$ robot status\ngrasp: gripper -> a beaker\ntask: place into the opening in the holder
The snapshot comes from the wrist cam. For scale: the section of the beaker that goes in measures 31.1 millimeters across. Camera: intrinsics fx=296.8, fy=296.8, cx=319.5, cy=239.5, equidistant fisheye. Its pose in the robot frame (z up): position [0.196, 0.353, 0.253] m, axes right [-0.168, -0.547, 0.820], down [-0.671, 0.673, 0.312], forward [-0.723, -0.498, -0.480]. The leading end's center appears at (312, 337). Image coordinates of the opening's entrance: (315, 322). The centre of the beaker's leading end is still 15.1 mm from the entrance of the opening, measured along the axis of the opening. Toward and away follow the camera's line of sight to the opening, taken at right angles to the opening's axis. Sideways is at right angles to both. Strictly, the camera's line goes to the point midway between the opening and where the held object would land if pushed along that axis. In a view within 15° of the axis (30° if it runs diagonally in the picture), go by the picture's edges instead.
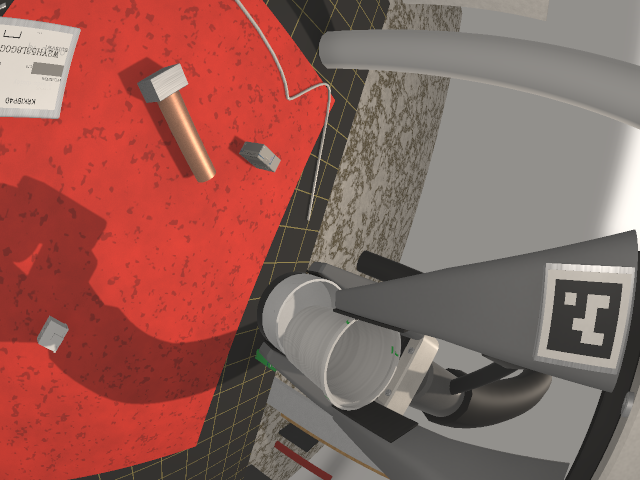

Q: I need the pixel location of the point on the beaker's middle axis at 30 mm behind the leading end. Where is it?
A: (355, 357)
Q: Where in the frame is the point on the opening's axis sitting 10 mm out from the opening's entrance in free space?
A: (326, 327)
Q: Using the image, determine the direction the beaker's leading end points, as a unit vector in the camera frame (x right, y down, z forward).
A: [-0.59, -0.02, 0.81]
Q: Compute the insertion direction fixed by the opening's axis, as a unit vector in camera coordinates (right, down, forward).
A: [-0.58, -0.08, 0.81]
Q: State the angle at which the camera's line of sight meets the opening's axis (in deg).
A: 40 degrees
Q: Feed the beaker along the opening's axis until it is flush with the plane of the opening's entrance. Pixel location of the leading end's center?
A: (295, 327)
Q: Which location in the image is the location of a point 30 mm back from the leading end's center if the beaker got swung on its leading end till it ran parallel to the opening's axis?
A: (355, 362)
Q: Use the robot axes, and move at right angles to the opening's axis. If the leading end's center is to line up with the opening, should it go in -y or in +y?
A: -y
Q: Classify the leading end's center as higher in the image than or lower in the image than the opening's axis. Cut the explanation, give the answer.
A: lower
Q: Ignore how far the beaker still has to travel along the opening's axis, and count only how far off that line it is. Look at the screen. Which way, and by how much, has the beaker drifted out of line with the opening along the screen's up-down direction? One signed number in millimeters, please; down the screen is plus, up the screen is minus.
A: +7.5 mm
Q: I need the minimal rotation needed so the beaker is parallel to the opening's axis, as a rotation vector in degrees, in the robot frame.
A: [-2, -3, 1]
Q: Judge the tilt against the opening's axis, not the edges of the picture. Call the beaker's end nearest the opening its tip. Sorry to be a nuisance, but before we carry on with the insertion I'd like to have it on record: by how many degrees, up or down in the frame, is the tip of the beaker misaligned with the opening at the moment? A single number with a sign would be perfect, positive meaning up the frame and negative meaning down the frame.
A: -3°
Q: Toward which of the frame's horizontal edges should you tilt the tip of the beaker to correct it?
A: Toward the top edge
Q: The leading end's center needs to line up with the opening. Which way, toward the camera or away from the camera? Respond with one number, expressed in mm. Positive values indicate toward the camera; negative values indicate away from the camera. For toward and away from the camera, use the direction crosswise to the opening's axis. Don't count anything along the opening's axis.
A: -9.6
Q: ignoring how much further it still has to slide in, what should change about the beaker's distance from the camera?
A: make it farther
